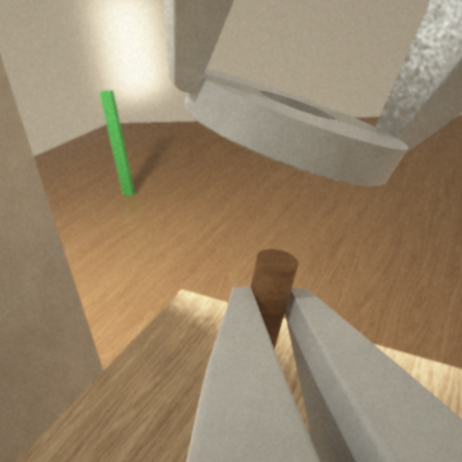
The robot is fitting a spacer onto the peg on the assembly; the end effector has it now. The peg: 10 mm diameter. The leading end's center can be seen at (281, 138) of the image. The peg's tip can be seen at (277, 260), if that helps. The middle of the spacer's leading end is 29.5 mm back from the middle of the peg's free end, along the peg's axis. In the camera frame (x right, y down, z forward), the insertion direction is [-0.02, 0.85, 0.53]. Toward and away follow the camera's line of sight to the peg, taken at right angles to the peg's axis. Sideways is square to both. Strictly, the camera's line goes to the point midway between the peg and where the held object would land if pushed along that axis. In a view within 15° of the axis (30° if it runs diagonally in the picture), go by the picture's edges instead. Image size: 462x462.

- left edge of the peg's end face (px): (257, 255)
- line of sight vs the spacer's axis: 80°
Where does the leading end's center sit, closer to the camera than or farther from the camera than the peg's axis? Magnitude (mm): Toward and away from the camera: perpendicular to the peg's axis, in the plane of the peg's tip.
2.2 mm farther
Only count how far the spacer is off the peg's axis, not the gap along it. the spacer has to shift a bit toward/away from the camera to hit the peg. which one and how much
toward, 2.2 mm
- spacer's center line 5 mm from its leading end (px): (292, 115)
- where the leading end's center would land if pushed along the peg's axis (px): (257, 251)
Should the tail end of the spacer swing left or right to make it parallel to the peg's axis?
left
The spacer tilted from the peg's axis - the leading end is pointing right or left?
left
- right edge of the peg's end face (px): (298, 264)
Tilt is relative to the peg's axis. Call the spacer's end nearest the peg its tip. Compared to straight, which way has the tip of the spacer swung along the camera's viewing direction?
Toward the camera
